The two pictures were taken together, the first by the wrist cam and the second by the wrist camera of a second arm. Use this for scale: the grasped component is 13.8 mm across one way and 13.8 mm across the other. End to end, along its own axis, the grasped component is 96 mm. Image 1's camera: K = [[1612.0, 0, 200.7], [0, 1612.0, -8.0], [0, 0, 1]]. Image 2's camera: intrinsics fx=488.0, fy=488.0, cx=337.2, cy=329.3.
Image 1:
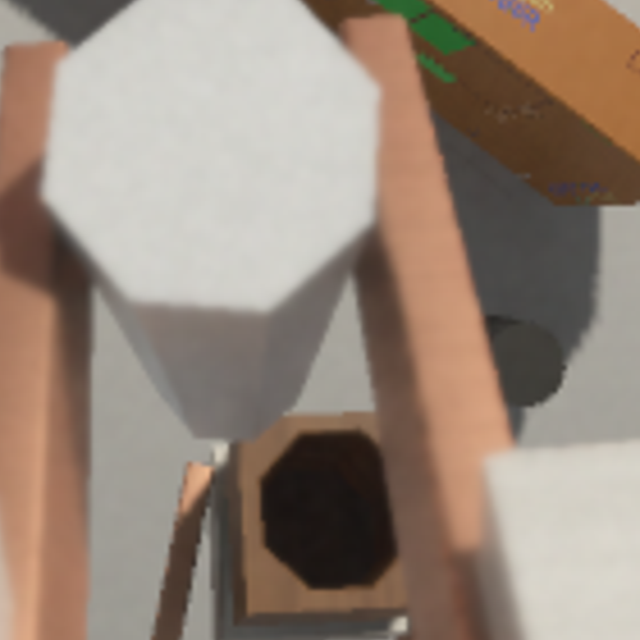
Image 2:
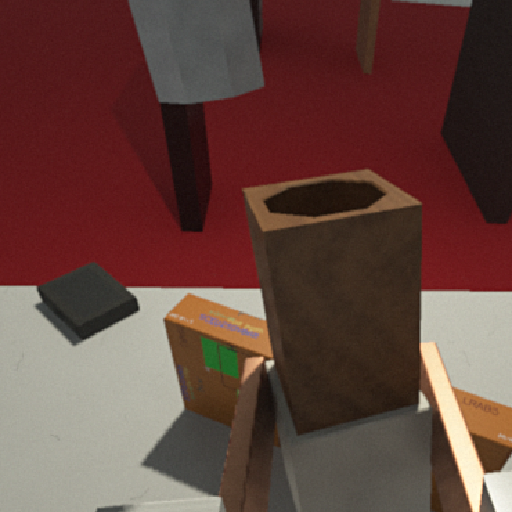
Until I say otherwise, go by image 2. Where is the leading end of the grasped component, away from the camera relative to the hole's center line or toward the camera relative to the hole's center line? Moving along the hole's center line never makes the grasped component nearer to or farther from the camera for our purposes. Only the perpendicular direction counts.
away
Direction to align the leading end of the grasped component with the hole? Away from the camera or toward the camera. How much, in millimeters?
toward, 11 mm
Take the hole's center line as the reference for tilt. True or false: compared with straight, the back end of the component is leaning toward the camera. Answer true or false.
true
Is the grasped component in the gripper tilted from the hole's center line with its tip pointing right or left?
right
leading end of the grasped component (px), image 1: (229, 367)
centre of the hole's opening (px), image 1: (336, 509)
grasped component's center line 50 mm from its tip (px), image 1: (223, 295)
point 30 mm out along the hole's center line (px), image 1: (371, 470)
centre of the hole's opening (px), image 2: (323, 195)
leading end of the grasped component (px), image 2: (213, 89)
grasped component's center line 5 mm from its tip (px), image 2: (202, 47)
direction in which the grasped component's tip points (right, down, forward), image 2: [0.11, 0.79, 0.60]
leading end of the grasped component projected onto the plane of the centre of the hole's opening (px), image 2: (231, 185)
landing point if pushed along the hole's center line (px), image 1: (224, 391)
